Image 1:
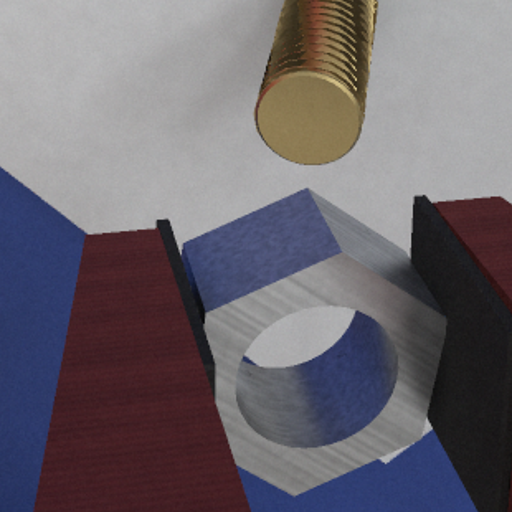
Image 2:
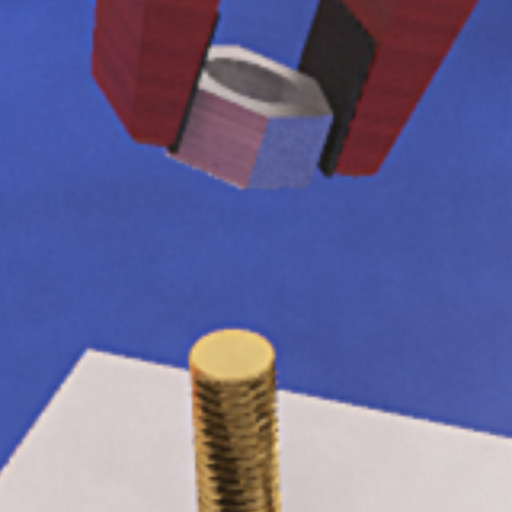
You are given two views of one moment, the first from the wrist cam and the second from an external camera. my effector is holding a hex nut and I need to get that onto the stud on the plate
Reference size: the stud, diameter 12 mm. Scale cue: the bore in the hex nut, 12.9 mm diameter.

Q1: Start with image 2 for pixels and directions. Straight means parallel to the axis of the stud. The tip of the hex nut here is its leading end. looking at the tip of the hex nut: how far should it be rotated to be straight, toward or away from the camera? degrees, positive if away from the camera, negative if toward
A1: +10°
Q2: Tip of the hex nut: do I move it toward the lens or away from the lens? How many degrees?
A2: Away from the lens, 10°
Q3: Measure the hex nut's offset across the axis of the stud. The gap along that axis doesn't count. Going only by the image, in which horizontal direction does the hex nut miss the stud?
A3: Rightward
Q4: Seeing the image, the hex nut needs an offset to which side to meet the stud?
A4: The left
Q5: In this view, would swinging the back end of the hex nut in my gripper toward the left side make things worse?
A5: No
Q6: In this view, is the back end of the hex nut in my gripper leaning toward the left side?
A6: No
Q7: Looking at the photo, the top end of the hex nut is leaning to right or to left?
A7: right
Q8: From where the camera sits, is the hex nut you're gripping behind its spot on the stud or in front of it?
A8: Behind
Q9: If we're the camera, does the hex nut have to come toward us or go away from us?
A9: toward us
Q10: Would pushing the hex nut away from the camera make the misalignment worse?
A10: Yes
